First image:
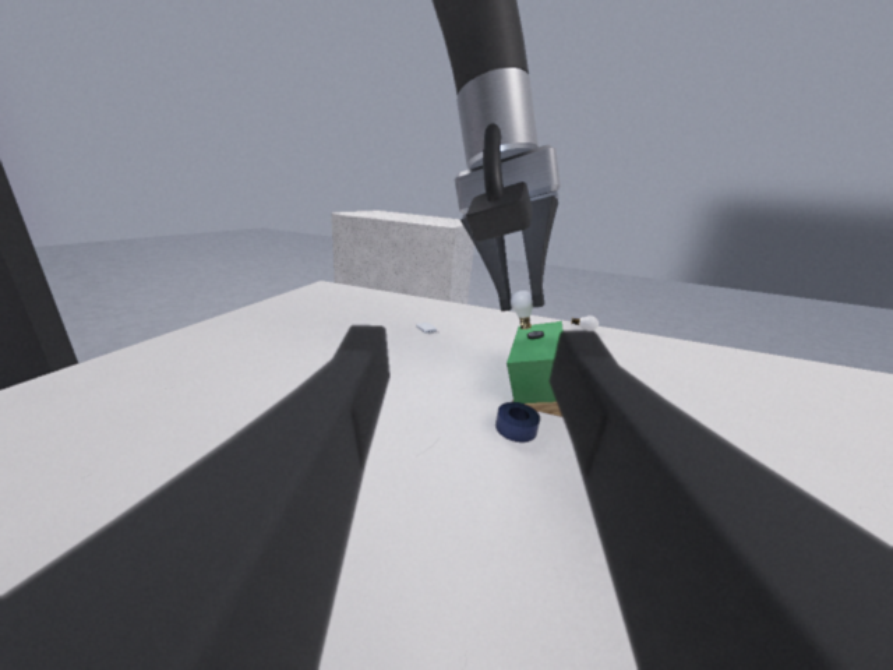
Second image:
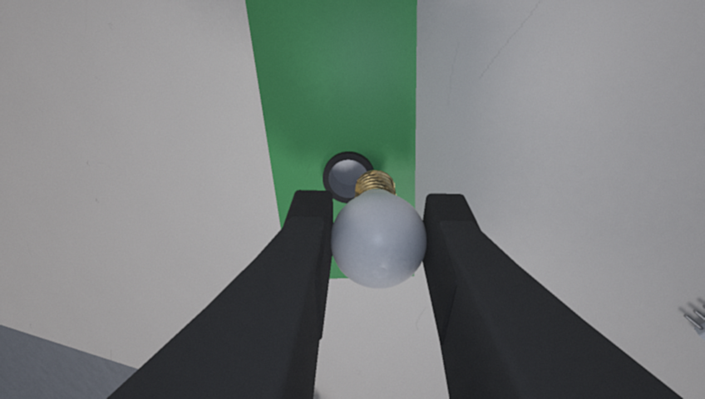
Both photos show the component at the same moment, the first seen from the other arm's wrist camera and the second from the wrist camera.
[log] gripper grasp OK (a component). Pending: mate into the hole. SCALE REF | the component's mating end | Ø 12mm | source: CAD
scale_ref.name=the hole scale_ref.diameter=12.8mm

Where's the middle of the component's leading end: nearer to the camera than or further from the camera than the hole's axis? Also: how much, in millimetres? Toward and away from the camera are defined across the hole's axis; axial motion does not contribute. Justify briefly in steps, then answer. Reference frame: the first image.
The first image: leading end at (526, 328), hole at (535, 333)
The second image: leading end at (374, 186), hole at (348, 179)
Let g be the gap along the axis, d the offset away from the first image's camera, and s the offset to the right in the first image
s ≈ -8.0 mm
In the first image it looks 6.3 mm out along the axis: 0.94 g + 0.33 d = 6.3
In the second image it looks 1.1 mm out along the axis: 0.33 g + 0.9 d + 0.28 s = 1.1
Solving: g = 6.2 mm, d = 1.4 mm
Answer: further, 1.4 mm

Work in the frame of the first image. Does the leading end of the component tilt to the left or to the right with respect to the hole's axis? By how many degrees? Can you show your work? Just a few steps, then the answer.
Leading end at (526, 328)
30 mm back along its center line: (521, 298)
If it were straight, that would be at (521, 299)
The difference has a component of 0.7 px to the right
At about 1.06 px/mm, that's 0.7 / 1.06 = 0.7 mm
Its rear end leans asin(0.7 / 30) = 1° that way, so its leading end points to the left
Answer: left, 1 degree

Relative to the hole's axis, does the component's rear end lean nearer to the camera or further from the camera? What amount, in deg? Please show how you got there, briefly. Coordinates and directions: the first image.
If it were straight, the component would be seen about 72° from end-on
It's seen about 80° from end-on
Its rear end leans 80 - 72 = 8° further from the camera, so its leading end points nearer to the camera
Answer: further, 8 degrees

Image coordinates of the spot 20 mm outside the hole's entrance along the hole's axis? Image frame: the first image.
(532, 314)

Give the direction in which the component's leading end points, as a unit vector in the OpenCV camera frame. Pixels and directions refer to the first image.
[0.18, 0.97, 0.15]

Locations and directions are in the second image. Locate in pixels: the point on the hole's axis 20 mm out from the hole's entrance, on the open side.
(345, 204)

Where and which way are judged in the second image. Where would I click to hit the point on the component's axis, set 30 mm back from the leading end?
(378, 250)

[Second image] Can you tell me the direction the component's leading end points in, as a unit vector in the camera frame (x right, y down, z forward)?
[0.02, -0.52, 0.85]

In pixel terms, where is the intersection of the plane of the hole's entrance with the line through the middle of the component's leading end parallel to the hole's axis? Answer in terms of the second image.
(374, 179)

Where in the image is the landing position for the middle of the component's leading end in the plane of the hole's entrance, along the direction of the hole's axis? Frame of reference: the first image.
(527, 334)

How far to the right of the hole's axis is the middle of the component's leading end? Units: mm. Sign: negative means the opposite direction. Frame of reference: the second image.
8.1
